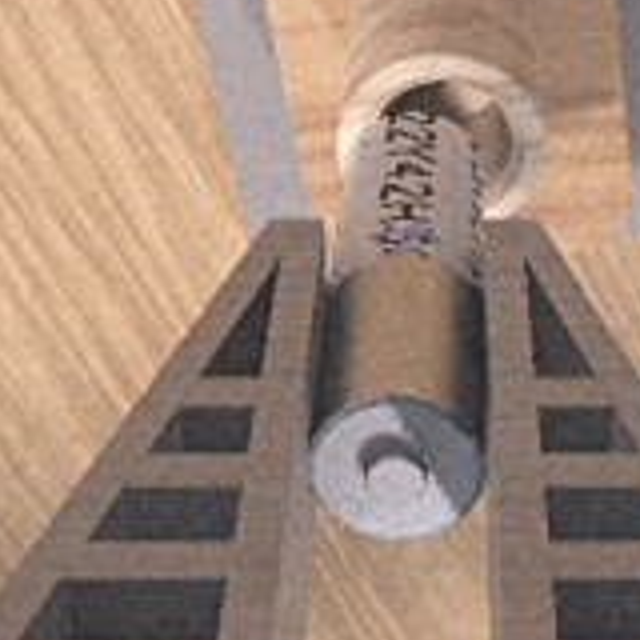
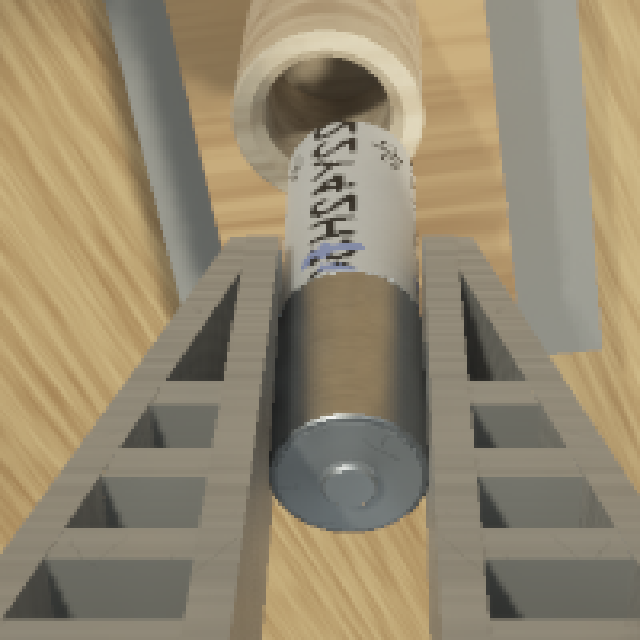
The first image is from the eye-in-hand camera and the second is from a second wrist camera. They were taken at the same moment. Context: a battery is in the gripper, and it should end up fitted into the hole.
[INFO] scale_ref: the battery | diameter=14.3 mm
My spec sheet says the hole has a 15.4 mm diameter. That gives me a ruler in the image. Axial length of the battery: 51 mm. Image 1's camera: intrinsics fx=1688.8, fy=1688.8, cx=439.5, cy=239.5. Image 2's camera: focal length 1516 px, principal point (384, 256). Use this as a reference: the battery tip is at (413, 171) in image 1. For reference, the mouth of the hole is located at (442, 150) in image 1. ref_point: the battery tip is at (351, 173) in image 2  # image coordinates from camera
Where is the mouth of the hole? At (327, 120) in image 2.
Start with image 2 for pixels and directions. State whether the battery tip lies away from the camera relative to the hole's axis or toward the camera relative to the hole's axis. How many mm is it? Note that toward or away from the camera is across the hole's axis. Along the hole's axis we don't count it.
2.1 mm away
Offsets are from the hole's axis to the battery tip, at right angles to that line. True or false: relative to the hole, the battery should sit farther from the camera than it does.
False
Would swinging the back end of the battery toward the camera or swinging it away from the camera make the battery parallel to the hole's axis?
Toward
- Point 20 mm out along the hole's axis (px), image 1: (442, 250)
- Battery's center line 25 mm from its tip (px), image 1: (406, 300)
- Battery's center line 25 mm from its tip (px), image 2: (350, 305)
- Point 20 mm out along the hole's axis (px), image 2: (321, 208)
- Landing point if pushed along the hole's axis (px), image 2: (352, 138)
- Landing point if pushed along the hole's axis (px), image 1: (414, 131)
